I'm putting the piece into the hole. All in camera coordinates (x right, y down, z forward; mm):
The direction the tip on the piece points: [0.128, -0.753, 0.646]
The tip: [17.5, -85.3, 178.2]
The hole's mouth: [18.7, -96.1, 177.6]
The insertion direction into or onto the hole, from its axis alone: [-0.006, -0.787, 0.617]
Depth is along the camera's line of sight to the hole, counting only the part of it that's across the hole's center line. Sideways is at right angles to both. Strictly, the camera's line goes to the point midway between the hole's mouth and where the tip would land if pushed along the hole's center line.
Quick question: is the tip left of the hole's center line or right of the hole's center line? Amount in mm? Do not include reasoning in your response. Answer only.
2.8 mm left

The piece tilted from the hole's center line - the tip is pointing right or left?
right

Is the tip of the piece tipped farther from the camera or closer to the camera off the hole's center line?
farther

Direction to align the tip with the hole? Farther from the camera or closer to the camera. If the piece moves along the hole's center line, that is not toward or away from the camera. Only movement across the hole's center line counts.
closer
